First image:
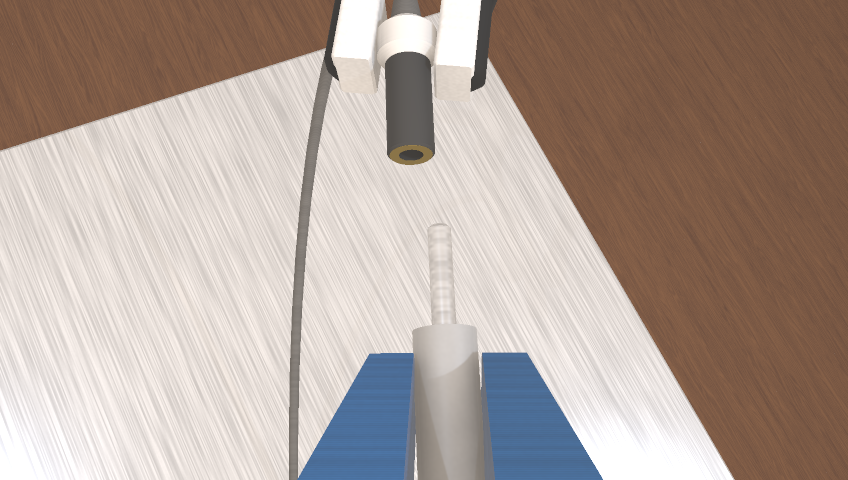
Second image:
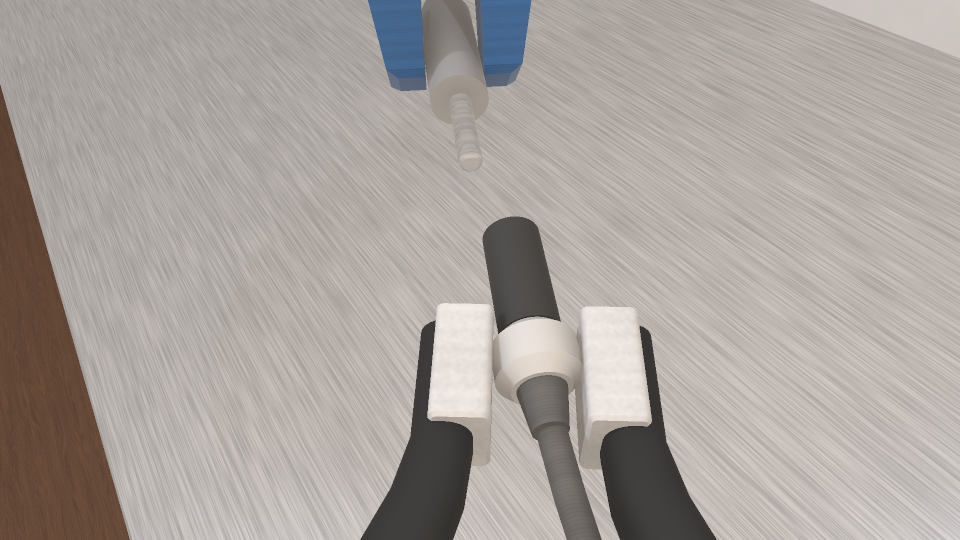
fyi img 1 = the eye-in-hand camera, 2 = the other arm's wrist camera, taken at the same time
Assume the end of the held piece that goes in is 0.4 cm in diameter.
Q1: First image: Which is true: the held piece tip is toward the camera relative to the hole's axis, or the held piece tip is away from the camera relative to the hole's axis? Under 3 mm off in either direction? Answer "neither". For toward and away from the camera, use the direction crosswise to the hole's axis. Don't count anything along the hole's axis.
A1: neither
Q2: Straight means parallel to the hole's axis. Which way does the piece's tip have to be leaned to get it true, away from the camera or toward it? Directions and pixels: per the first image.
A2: Away
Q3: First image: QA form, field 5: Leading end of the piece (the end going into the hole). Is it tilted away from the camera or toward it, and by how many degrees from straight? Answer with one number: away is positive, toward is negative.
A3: -1.6°
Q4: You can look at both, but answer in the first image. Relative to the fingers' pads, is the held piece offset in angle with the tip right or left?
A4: Left
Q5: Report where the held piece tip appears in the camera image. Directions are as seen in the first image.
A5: (439, 225)
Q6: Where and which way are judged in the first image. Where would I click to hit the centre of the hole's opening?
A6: (411, 155)
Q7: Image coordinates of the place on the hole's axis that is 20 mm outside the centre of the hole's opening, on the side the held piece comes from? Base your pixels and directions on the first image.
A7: (415, 260)
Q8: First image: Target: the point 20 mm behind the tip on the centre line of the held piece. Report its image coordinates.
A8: (445, 342)
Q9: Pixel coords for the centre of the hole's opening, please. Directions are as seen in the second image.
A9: (510, 235)
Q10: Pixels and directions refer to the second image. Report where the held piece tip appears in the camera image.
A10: (470, 164)
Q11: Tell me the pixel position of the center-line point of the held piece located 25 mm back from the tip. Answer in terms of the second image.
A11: (455, 79)
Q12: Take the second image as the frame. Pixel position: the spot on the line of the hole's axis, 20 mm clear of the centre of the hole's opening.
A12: (493, 151)
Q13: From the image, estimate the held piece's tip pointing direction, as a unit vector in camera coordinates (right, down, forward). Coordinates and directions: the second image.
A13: [0.12, 0.72, -0.68]
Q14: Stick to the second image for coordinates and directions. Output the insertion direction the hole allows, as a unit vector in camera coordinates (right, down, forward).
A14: [0.12, 0.74, -0.66]
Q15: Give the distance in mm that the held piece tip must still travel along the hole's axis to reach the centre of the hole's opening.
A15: 15 mm
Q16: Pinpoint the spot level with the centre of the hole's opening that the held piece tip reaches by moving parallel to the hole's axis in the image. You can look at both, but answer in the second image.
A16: (481, 228)
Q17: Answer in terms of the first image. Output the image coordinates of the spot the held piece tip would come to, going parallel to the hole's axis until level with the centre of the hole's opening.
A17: (435, 148)
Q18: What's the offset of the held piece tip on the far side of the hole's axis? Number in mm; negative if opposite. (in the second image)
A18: -3
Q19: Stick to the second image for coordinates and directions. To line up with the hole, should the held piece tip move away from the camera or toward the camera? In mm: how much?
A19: 3 mm away
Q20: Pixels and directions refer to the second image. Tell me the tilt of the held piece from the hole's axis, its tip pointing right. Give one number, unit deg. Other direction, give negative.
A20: 0.3
